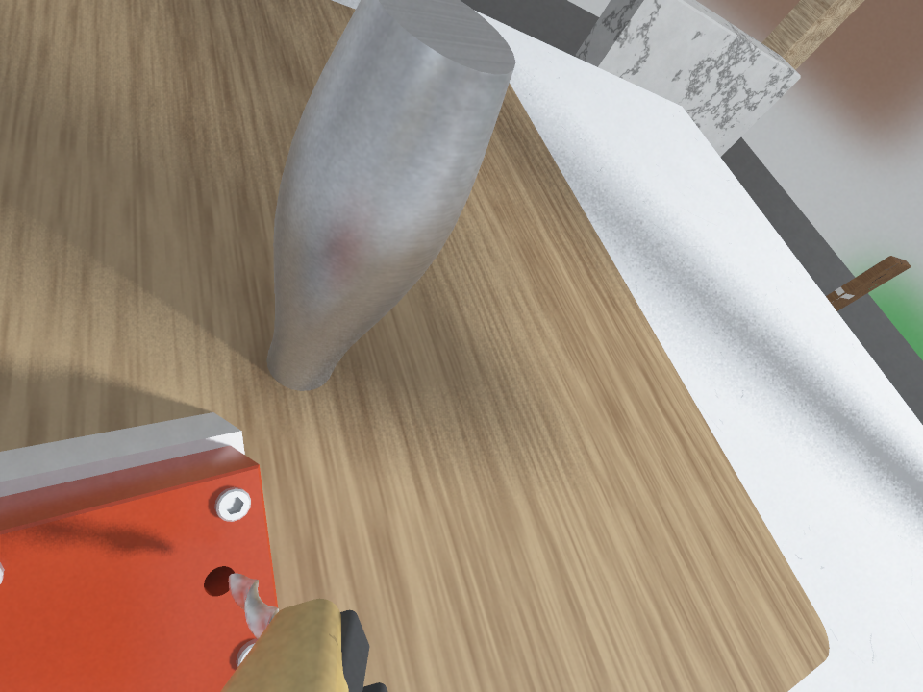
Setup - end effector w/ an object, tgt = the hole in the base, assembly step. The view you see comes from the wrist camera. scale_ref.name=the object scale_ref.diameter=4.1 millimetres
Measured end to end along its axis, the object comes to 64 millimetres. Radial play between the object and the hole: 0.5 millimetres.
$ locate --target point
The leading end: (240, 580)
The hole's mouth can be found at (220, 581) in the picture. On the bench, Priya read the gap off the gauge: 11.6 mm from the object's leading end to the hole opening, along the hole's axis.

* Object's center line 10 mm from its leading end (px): (257, 607)
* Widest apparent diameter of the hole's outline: 35 px
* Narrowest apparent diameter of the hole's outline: 26 px
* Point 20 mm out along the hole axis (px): (250, 633)
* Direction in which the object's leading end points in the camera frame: [-0.59, 0.00, 0.80]
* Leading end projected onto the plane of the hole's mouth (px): (224, 556)
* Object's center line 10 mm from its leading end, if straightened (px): (258, 606)
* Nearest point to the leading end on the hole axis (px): (236, 608)

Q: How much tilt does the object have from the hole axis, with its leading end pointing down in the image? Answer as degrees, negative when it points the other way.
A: 0

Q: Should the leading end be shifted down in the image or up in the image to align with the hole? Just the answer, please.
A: Down

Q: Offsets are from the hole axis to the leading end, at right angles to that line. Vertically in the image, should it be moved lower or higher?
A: Lower

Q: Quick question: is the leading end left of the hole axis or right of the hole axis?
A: Right

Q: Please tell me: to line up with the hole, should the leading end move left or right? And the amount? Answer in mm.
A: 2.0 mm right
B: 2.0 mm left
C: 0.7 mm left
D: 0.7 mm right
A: C
